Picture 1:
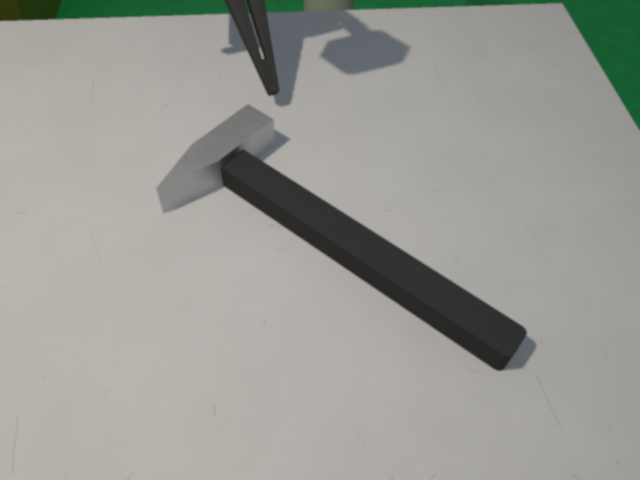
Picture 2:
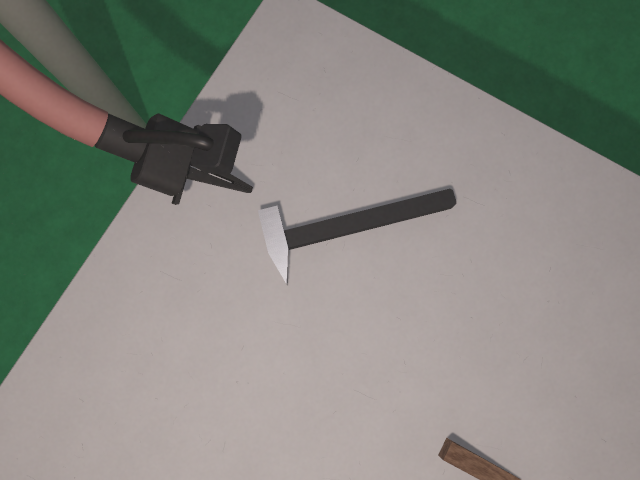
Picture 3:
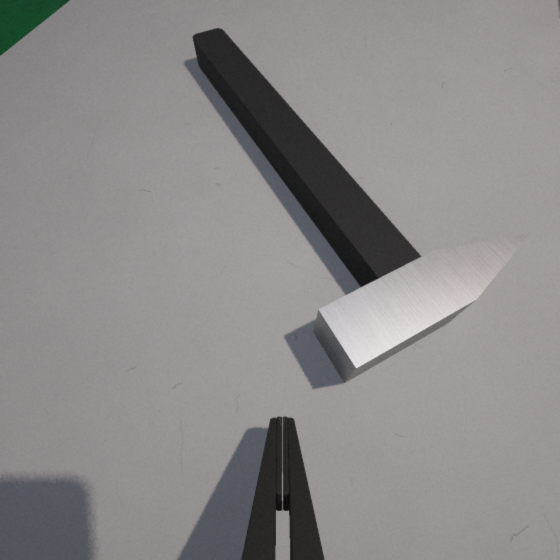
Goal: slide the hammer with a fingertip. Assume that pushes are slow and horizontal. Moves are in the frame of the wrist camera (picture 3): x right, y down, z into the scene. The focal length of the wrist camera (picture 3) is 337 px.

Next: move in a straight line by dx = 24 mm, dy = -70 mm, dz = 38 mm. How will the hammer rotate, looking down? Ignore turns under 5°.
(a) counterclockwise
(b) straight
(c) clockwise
c
